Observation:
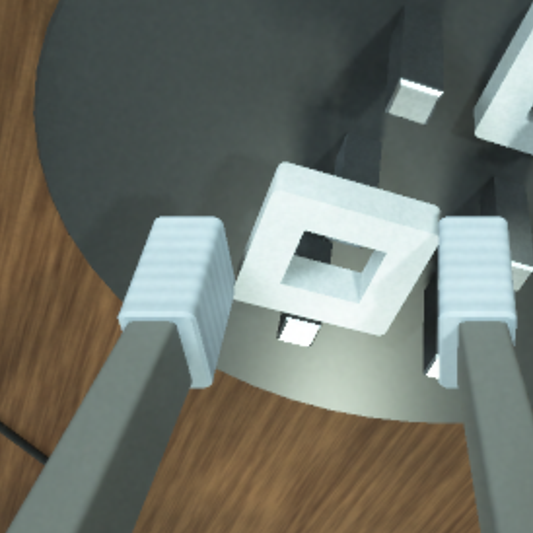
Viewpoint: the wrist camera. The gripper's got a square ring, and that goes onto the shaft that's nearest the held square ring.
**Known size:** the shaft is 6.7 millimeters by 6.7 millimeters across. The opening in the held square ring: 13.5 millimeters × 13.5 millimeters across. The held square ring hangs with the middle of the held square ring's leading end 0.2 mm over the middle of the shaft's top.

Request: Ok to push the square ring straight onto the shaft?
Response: Yes. It's lined up and straight, so guide it straight on.
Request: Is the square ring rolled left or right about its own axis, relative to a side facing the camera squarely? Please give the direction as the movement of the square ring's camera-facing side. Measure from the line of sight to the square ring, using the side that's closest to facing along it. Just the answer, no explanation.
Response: right
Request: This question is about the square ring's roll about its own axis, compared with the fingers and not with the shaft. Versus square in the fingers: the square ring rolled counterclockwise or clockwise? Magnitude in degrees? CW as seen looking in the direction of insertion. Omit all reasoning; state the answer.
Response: 22° clockwise
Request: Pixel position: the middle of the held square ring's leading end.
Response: (336, 237)
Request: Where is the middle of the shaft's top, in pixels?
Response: (349, 232)
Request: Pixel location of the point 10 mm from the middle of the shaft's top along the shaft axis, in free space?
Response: (343, 281)
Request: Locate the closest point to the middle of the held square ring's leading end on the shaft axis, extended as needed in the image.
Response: (349, 233)
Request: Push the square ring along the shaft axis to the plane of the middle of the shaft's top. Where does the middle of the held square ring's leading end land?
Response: (336, 237)
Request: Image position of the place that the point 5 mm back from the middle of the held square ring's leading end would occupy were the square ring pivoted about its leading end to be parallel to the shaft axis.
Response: (333, 261)
